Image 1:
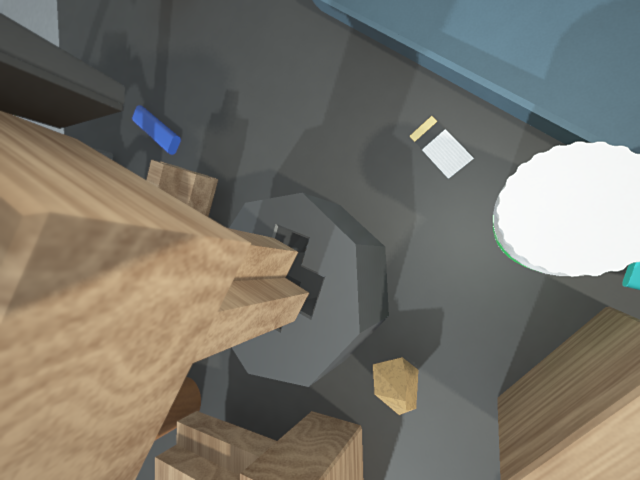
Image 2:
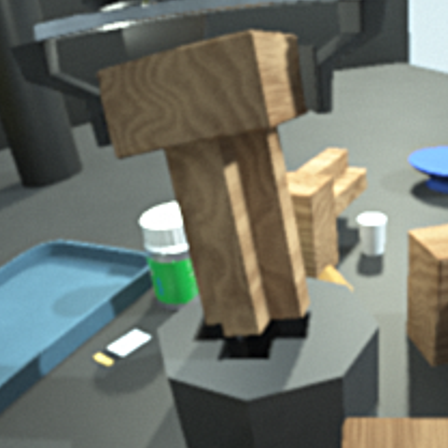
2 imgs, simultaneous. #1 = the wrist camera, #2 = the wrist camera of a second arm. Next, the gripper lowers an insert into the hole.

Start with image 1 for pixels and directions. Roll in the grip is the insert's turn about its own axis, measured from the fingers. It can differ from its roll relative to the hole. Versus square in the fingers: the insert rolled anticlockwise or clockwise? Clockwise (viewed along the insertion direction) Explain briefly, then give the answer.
Across its tip, its midline runs from [246, 322] to [285, 244]
Square in the fingers, that would run from [263, 328] to [268, 240]
So it's rolled about 26° clockwise
=> clockwise
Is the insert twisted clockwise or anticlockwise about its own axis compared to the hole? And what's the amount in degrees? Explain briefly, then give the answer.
Across its tip, its midline runs from [246, 322] to [285, 244]
Matched to the hole, that would run from [251, 324] to [281, 242]
So it's rolled about 7° clockwise
=> clockwise, 7°
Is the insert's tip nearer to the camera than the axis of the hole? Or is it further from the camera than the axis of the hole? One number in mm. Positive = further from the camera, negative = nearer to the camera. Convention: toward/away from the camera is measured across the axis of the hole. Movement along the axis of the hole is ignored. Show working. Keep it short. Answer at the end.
Image 1: tip at [266, 283], hole at [278, 277]
Image 2: tip at [258, 313], hole at [252, 325]
Let g be the gap along the axis, d the offset away from image 1's camera, and s the offset downward in image 1
s ≈ 2.3 mm
In image 1 it looks 5.7 mm out along the axis: 0.62 g + 0.78 d - 0.01 s = 5.7
In image 2 it looks 4.6 mm out along the axis: 0.84 g - 0.52 d + 0.14 s = 4.6
Solving: g = 6.5 mm, d = 2.2 mm
=> 2.2
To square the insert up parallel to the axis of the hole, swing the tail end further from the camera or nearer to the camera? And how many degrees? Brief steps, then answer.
If it were straight, the insert would be seen about 41° from end-on
It's seen about 29° from end-on
Its tail end leans 41 - 29 = 12° nearer to the camera, so its tip points further from the camera
=> further, 12°
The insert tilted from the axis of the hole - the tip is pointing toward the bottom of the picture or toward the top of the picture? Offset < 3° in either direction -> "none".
none
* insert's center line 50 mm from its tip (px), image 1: [182, 291]
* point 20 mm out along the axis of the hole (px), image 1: [247, 280]
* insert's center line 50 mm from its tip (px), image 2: [232, 192]
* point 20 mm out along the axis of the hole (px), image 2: [246, 283]
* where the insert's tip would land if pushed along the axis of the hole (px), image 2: [259, 326]
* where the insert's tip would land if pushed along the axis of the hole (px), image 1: [274, 282]
